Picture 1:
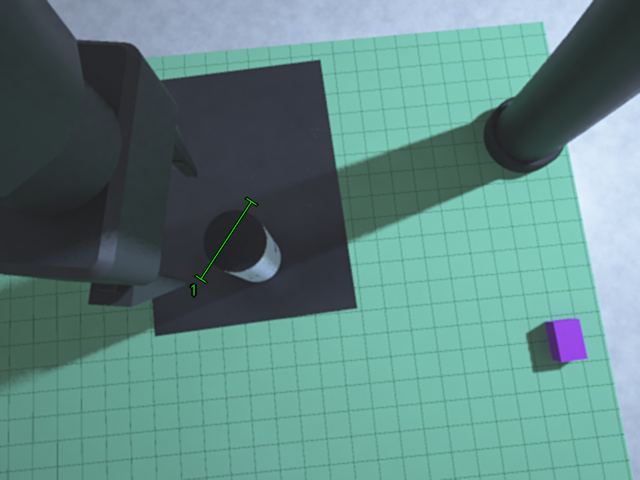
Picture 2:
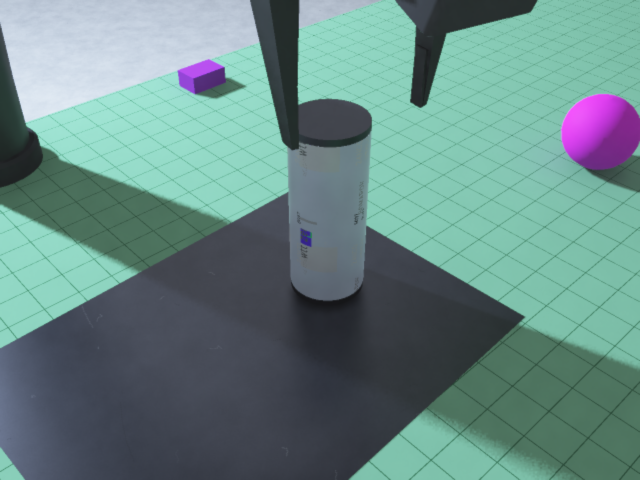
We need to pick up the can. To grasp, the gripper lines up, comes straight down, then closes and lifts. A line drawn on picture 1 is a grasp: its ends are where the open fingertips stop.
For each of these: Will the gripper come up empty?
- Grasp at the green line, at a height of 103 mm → No.
